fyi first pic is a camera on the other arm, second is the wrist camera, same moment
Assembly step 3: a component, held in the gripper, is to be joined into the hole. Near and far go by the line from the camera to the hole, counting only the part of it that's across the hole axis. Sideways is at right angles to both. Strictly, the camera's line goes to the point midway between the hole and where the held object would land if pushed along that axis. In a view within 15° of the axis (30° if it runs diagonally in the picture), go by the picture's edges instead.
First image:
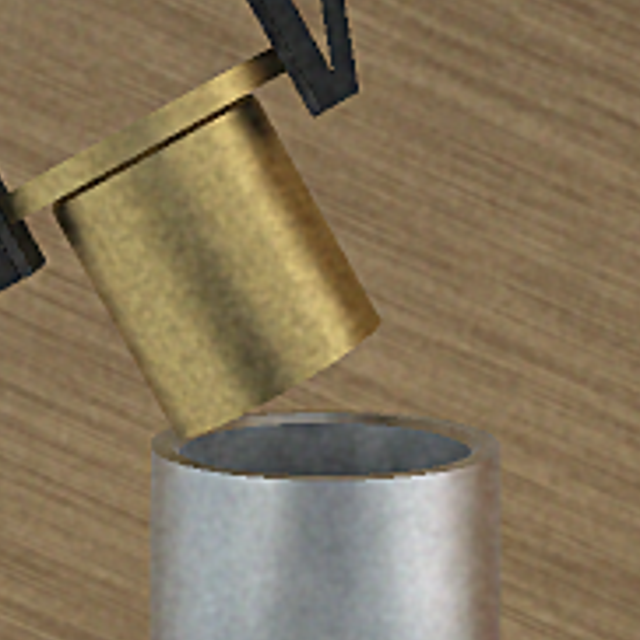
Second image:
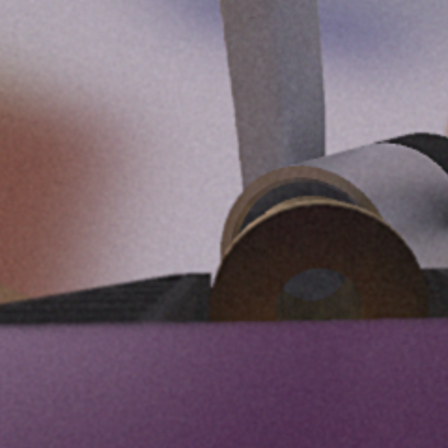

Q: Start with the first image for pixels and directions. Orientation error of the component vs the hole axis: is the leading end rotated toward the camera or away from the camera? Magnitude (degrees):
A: toward, 1 degree
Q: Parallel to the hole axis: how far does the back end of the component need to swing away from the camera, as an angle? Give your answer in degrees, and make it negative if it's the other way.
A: -1
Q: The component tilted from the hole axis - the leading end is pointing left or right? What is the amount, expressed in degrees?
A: right, 29 degrees
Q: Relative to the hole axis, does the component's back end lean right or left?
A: left
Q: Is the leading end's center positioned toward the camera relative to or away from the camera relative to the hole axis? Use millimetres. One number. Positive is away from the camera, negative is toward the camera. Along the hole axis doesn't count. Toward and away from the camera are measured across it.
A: -1
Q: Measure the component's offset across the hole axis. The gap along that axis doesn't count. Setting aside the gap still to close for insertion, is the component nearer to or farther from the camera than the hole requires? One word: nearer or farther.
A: nearer
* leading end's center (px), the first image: [279, 377]
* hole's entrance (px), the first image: [325, 442]
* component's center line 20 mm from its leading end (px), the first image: [143, 134]
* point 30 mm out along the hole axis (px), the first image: [327, 28]
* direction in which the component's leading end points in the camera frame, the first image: [0.49, 0.87, -0.04]
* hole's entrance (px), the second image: [305, 264]
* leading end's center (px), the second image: [310, 264]
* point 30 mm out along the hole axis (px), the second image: [172, 322]
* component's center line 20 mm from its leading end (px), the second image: [318, 308]
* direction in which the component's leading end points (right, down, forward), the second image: [0.01, -0.24, 0.97]
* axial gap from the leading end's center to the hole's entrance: 5 mm
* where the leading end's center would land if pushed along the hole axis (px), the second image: [328, 256]
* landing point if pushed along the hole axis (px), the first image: [278, 446]
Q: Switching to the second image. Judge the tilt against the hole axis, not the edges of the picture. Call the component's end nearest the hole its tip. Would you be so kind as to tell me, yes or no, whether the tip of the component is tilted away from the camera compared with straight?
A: Yes
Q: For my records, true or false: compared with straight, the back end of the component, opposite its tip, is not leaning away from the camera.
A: True
